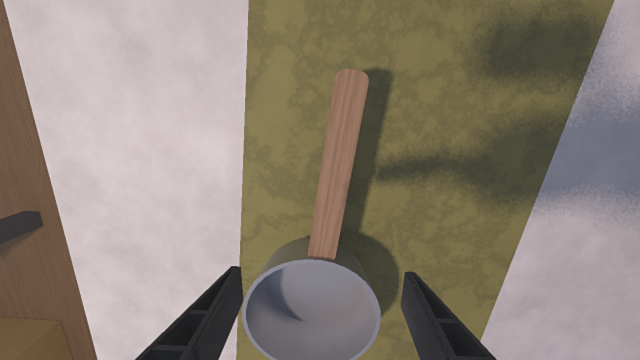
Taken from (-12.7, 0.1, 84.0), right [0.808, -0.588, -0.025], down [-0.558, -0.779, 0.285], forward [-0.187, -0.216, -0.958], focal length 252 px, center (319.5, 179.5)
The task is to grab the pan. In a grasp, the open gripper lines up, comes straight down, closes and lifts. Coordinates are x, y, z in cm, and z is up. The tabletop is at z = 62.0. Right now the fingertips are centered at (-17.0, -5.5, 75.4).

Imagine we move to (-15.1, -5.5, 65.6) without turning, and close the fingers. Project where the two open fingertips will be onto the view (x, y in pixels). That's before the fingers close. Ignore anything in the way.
(302, 185) and (387, 187)

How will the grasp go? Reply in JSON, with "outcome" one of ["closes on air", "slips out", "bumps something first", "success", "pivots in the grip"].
{"outcome": "pivots in the grip"}
